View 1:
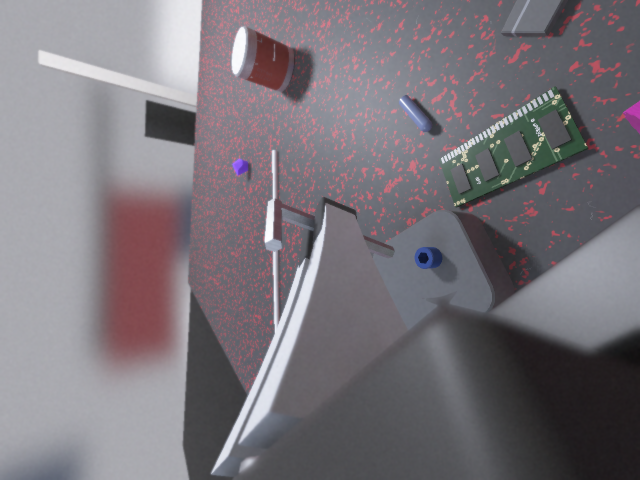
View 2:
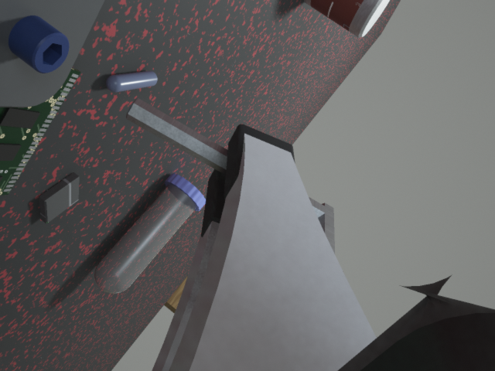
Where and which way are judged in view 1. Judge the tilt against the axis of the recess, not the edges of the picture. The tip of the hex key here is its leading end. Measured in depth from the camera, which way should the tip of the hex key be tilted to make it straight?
Away from the camera

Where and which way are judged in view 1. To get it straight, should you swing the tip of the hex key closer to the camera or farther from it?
farther

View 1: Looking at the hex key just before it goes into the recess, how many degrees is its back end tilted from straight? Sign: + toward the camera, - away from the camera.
-9°

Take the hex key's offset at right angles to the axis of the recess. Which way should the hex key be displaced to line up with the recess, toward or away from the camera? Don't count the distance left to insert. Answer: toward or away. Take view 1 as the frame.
toward

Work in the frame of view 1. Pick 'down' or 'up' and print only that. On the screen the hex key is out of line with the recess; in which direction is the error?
up

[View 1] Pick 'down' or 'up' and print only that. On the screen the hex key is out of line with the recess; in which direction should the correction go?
down

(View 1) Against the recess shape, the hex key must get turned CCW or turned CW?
CW

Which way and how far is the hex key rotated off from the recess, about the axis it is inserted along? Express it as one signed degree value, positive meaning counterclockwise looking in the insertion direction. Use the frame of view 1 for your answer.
+18°

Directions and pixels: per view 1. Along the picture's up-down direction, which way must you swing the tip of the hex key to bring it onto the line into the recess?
Upward
